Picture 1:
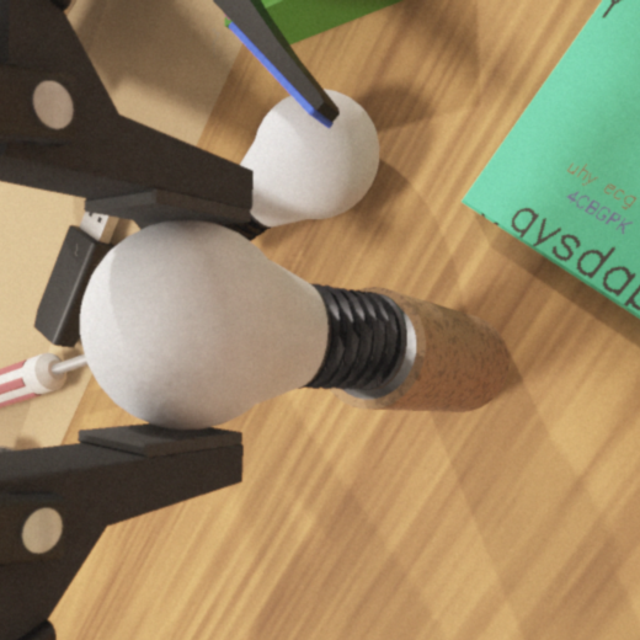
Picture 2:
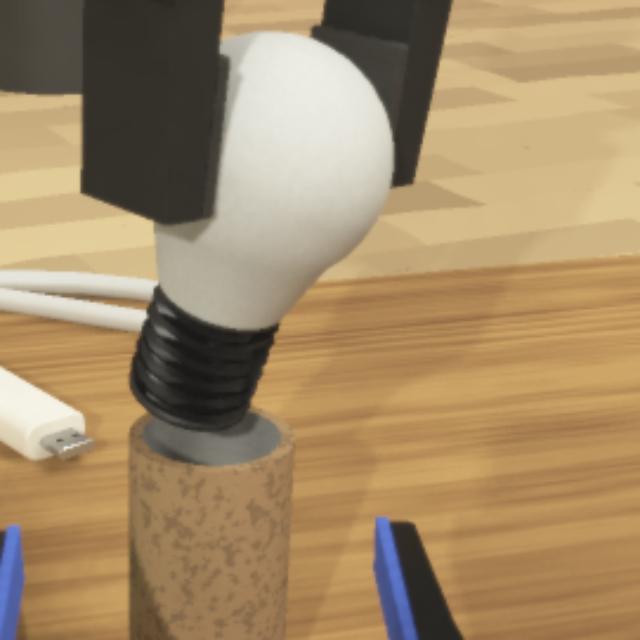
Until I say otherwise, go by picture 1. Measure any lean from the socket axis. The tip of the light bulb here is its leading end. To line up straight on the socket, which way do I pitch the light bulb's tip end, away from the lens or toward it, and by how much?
Away from the lens, 18°

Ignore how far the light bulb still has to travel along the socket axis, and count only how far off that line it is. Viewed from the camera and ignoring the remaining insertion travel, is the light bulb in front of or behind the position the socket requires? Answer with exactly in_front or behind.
in_front

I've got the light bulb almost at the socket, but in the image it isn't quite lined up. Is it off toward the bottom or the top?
top

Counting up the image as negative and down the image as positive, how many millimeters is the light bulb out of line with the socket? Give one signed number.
-1.2 mm

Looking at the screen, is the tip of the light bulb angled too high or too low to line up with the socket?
Too high
